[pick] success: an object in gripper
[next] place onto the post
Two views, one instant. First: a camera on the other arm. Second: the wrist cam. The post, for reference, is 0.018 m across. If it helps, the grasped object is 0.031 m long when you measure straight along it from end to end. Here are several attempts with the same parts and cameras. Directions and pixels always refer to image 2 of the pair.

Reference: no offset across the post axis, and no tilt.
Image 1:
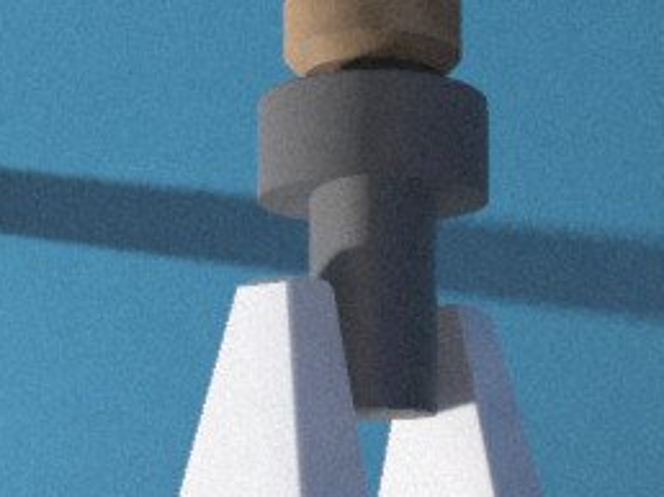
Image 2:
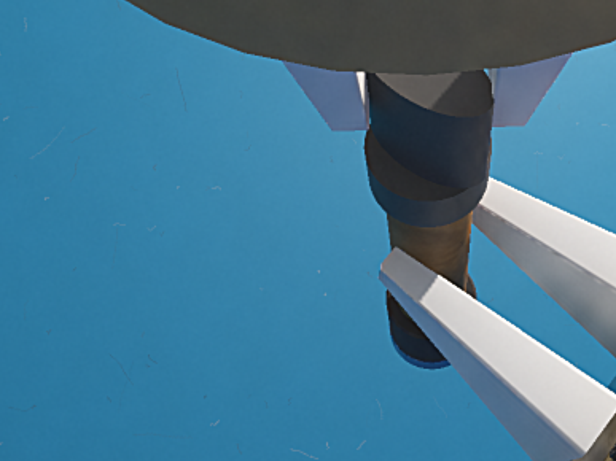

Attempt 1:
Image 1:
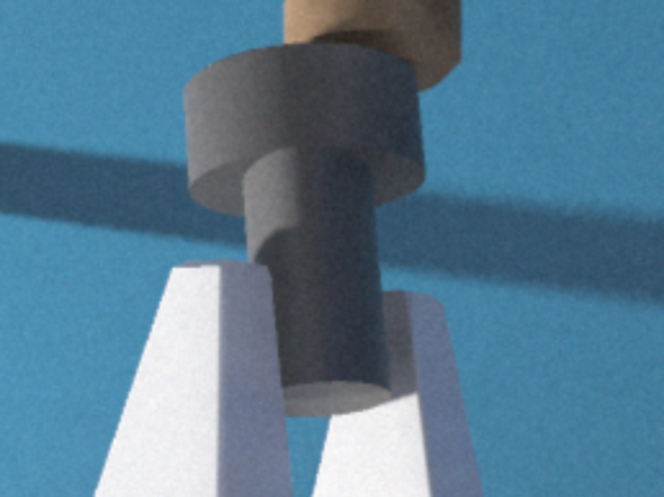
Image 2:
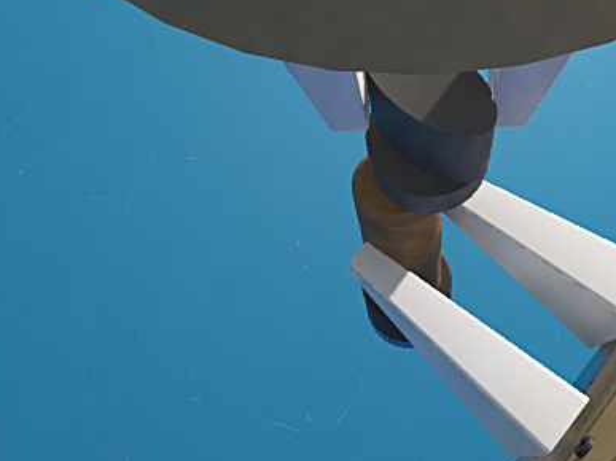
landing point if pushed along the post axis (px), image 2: (429, 160)
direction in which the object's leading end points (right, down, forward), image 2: [0.02, 0.12, 0.99]
